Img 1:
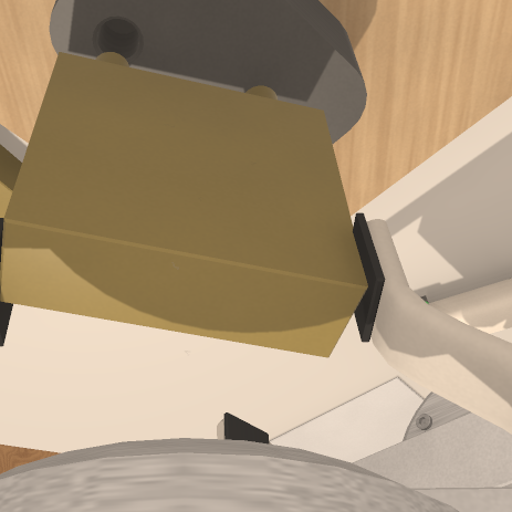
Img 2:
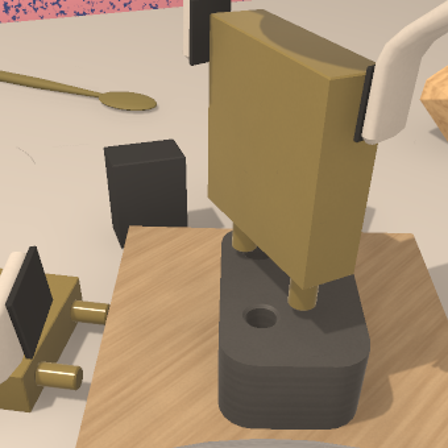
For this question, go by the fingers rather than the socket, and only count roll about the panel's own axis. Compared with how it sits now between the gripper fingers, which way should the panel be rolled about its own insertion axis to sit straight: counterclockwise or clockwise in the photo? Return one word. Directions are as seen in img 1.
counterclockwise
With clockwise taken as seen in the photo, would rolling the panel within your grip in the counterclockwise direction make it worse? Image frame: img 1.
No
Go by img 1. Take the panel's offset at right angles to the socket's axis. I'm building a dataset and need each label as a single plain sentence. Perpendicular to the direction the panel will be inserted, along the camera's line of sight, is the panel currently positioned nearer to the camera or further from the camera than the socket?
It is positioned nearer to the camera.
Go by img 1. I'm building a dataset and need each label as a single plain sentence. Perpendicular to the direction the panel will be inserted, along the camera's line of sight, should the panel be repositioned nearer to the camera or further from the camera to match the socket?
It should be repositioned further from the camera.
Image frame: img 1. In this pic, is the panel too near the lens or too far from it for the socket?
Too near
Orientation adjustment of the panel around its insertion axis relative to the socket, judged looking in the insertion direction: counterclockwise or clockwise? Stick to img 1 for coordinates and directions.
clockwise
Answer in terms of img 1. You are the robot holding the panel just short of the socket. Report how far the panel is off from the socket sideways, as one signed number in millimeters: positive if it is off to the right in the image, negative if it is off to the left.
+2.3 mm
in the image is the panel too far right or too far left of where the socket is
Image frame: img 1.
too far right
